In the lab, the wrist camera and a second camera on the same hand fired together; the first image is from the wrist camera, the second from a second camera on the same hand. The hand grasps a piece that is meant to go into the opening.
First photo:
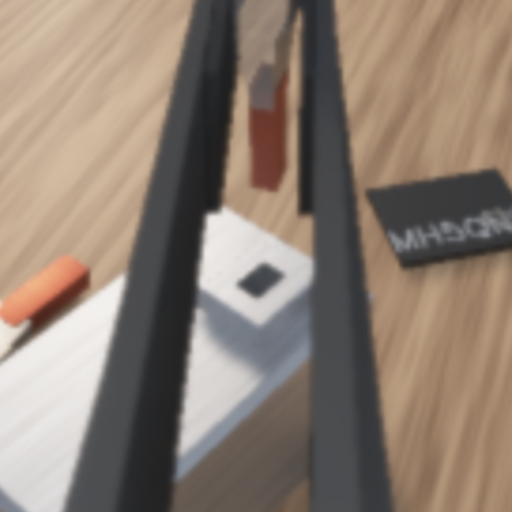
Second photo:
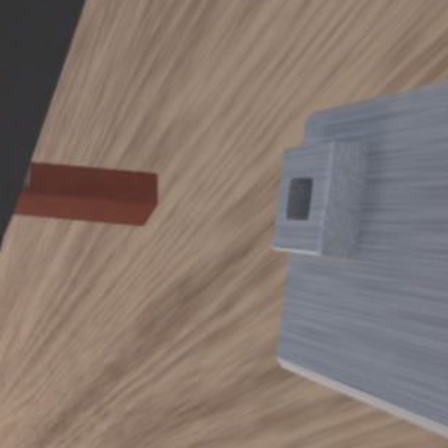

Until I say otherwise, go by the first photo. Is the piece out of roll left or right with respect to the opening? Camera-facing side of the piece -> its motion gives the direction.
Right
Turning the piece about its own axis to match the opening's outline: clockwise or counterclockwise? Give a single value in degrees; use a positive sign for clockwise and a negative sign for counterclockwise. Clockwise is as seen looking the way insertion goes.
25
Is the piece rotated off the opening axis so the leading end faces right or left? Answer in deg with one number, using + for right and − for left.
0
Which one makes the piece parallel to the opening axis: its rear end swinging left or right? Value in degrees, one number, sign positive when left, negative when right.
0
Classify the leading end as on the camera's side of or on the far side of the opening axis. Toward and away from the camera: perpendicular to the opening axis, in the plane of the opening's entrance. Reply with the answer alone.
Far side
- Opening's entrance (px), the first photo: (260, 280)
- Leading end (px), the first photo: (269, 177)
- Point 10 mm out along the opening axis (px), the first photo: (260, 232)
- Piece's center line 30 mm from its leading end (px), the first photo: (269, 17)
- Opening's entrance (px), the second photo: (299, 198)
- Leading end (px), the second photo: (150, 200)
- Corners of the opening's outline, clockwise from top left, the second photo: (290, 178), (313, 176), (308, 220), (285, 219)
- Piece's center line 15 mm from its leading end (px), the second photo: (36, 189)
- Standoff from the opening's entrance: 17.5 mm
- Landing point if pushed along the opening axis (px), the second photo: (285, 212)
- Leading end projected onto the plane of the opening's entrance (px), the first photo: (269, 261)
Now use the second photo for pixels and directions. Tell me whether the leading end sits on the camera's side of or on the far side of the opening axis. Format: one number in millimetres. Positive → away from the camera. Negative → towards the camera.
4.1
